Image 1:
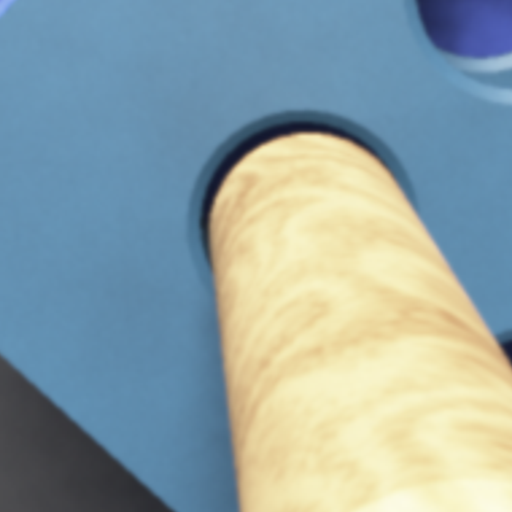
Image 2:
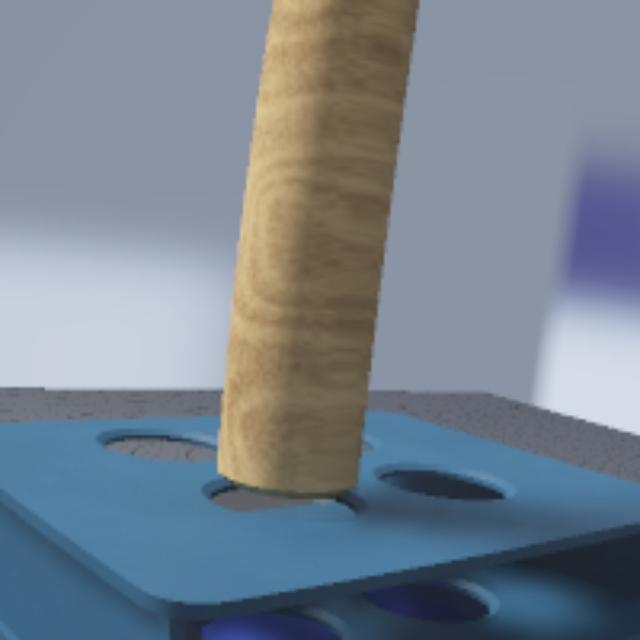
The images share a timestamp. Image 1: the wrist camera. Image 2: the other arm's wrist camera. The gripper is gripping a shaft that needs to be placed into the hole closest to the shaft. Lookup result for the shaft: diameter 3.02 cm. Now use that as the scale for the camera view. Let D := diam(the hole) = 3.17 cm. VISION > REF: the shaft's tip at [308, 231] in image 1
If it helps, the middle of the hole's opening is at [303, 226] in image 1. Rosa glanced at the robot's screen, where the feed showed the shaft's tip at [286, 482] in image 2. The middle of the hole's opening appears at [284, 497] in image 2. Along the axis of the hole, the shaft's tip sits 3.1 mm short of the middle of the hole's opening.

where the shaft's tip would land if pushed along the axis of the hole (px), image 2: [285, 496]
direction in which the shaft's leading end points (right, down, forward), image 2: [-0.13, 0.98, 0.13]
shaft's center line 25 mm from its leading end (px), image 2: [298, 365]
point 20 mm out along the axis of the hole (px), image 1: [315, 262]
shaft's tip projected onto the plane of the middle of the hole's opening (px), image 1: [307, 226]
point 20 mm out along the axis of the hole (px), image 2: [294, 404]

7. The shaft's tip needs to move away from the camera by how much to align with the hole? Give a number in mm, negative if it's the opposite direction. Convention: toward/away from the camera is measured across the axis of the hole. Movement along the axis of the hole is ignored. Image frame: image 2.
-0.6

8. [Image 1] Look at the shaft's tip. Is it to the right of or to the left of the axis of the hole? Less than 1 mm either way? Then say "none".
none
